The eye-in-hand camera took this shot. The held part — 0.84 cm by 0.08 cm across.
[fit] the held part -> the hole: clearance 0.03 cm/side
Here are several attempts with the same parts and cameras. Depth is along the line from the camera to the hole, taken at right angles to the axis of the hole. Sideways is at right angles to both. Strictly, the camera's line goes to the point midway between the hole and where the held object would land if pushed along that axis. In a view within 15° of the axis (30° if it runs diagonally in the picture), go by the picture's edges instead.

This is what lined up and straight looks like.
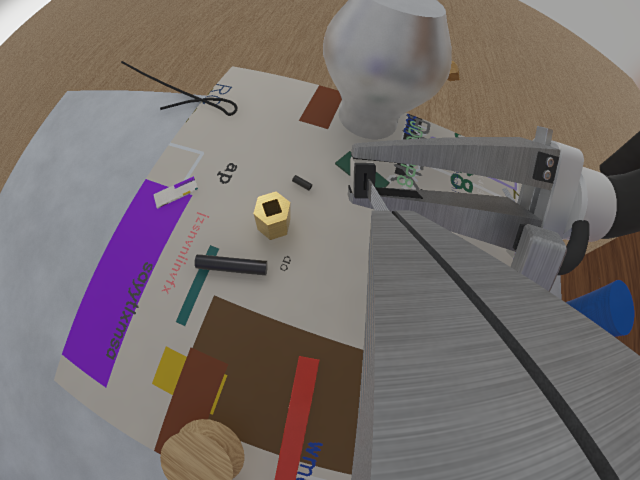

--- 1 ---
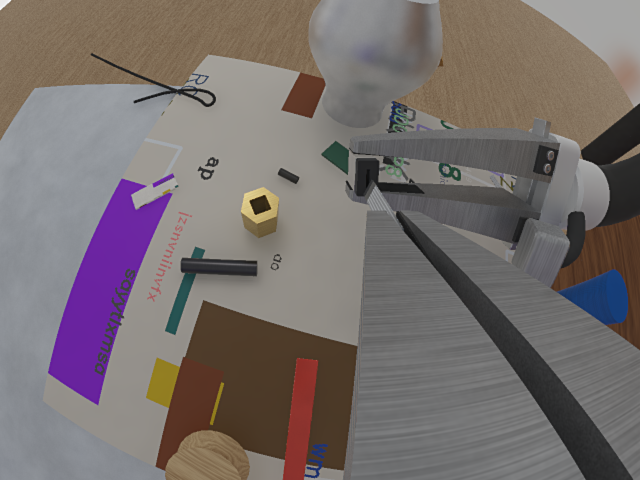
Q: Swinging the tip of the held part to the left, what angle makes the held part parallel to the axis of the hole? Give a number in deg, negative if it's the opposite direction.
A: 5
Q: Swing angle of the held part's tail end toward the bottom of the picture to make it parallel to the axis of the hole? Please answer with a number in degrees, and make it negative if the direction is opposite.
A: 3
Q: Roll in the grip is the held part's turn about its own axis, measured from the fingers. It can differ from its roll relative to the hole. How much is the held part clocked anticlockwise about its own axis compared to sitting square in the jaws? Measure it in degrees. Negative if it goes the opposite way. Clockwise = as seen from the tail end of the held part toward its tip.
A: -26
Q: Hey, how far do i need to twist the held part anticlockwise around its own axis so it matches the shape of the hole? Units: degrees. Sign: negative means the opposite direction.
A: 26
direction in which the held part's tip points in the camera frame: [-0.01, -0.44, 0.90]

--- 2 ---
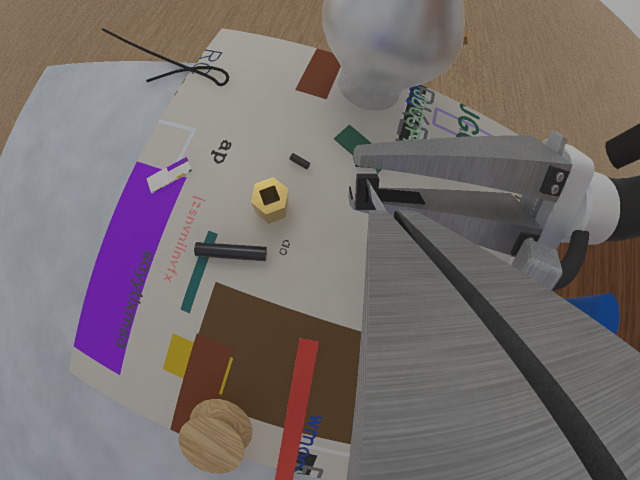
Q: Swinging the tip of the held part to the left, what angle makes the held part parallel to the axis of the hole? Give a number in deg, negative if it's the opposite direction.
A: -3
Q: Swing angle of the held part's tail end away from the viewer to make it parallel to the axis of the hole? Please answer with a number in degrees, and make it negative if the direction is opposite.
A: 11
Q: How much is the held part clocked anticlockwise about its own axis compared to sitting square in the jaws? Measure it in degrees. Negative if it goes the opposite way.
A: 12
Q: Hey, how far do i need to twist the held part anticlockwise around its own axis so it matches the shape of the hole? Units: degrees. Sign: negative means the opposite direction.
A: -12
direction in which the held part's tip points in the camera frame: [-0.01, -0.44, 0.90]

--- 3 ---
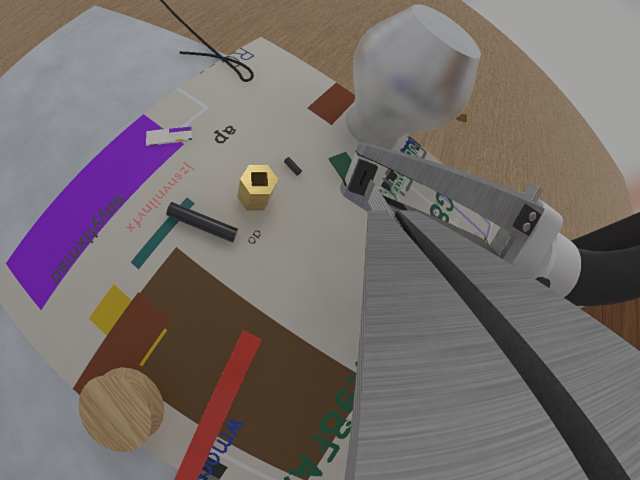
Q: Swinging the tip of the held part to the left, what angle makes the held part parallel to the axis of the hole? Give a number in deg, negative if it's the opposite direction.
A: 0
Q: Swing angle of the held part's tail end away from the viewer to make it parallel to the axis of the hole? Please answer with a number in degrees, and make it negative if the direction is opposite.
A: 0
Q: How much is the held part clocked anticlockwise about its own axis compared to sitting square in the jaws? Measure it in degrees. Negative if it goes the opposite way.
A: -19
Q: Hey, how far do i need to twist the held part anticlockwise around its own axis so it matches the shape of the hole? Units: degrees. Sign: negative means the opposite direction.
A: 0
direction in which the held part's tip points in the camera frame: [-0.01, -0.44, 0.90]
